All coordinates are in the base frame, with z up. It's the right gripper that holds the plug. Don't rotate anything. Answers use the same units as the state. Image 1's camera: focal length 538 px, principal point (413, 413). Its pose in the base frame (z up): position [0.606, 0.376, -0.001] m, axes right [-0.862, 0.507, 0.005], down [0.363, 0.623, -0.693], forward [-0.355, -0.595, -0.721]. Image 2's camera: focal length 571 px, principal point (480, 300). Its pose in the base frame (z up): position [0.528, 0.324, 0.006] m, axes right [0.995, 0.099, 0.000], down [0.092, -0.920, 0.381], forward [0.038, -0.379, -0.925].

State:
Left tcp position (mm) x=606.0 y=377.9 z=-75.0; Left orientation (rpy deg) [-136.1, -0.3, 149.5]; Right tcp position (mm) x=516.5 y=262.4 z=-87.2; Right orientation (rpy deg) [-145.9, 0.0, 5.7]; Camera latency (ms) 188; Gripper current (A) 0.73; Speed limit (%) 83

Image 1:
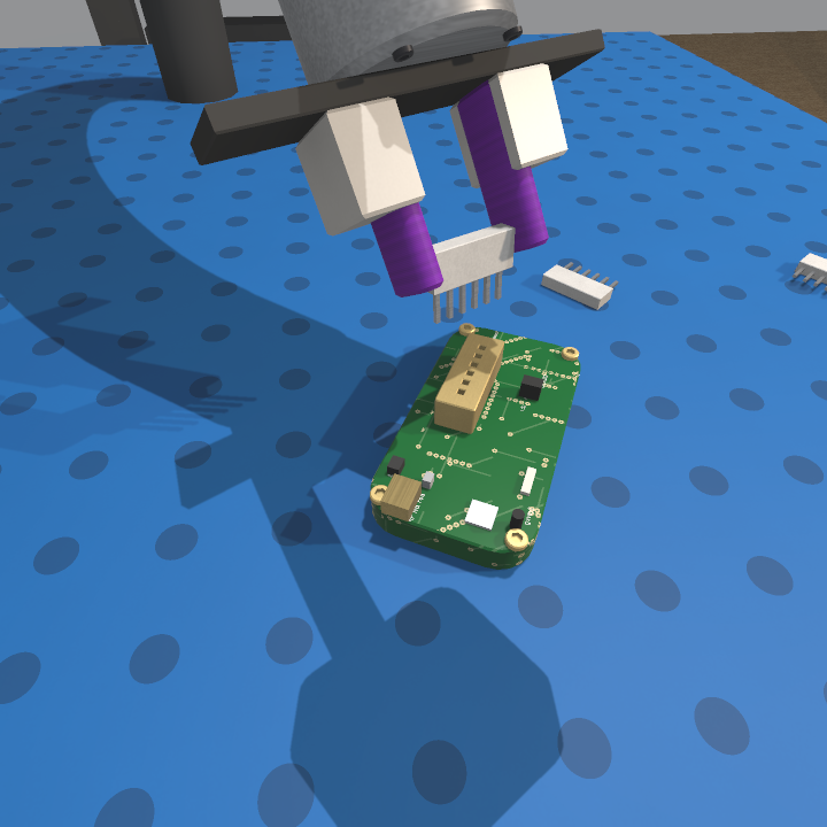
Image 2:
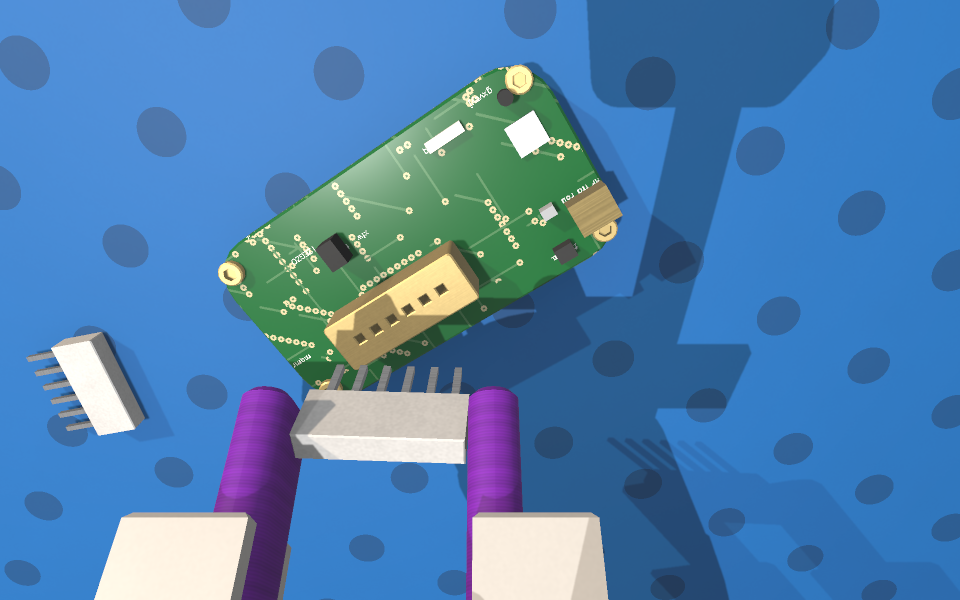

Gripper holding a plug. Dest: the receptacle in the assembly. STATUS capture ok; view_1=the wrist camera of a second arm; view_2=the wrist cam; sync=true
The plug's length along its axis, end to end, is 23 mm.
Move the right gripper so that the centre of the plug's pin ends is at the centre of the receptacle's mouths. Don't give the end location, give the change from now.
x=-3.2 y=1.1 z=-25.5
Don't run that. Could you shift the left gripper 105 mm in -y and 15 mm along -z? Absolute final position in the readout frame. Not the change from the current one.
x=606.0 y=272.9 z=-90.0
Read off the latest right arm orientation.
[-145.9, 0.0, 5.7]
